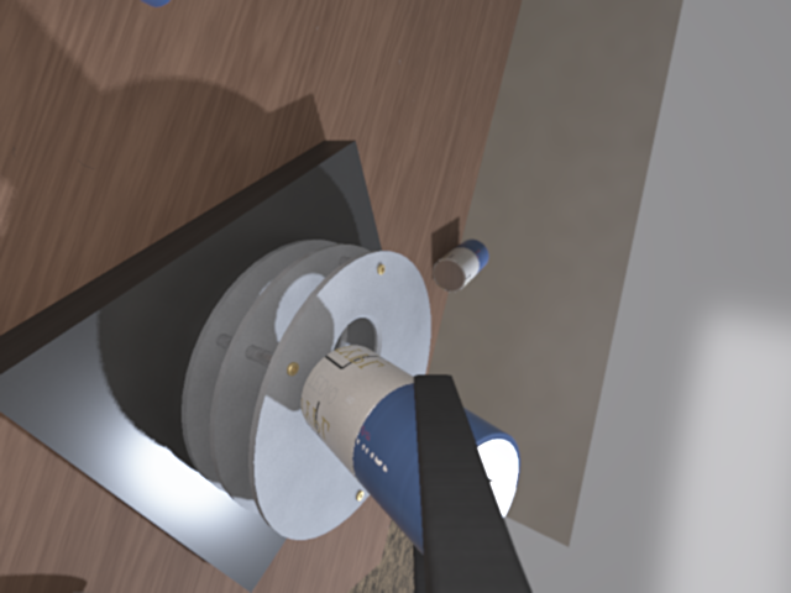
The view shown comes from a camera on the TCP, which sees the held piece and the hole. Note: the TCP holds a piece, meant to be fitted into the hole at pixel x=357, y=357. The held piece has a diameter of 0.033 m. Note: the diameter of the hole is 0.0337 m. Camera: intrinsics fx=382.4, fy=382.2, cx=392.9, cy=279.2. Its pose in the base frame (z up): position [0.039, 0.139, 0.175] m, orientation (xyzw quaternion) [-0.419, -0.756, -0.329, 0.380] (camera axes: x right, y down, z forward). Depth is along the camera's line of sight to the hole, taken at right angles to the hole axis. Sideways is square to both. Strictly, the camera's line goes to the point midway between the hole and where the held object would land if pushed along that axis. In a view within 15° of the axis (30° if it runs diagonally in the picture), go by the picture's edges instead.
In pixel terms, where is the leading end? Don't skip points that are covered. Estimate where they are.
(344, 389)
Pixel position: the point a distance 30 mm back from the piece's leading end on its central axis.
(396, 432)
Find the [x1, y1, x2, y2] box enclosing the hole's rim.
[331, 318, 380, 397]
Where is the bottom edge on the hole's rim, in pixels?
(342, 397)
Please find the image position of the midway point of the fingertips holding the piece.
(430, 432)
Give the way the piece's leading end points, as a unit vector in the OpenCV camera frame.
[-0.61, -0.20, 0.77]
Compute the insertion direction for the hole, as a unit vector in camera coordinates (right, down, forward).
[-0.85, -0.18, 0.49]
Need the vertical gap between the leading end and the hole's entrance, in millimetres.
10.6 mm
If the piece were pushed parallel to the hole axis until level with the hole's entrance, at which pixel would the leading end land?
(321, 380)
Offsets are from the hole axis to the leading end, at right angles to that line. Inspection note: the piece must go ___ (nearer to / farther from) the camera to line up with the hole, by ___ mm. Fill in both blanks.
Farther from, 18.1 mm
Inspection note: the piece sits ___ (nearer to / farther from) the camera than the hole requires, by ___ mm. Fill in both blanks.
Nearer to, 18.1 mm
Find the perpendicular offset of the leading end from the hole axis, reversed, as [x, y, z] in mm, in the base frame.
[-13.7, 17.4, 0.0]
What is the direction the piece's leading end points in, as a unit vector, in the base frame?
[-0.19, 0.31, -0.93]
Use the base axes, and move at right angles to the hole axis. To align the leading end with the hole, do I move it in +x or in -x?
-x
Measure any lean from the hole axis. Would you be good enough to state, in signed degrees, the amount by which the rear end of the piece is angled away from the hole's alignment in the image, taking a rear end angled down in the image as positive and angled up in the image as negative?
+10°
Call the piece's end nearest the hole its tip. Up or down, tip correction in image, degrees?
Down 10°
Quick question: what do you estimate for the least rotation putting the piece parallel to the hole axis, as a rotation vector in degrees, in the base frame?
[-18, -11, 0]
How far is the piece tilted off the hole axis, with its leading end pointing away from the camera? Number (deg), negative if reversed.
19
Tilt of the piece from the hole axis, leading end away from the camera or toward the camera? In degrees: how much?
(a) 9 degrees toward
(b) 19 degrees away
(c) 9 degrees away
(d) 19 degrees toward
b
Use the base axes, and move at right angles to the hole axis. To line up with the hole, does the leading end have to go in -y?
no
